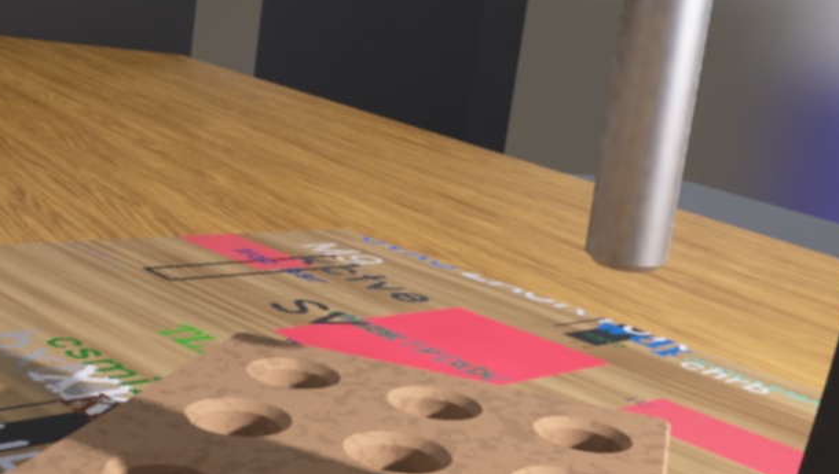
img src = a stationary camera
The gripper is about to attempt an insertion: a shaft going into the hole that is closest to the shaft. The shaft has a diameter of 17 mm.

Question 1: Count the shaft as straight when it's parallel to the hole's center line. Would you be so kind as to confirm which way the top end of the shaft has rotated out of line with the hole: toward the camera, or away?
Toward
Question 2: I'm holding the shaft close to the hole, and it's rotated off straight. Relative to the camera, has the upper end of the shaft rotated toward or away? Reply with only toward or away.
toward
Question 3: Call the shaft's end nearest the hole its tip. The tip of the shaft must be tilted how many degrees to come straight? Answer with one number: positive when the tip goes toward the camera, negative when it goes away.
+3°
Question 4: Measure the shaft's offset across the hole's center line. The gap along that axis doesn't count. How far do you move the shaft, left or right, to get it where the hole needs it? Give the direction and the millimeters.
2.3 mm left
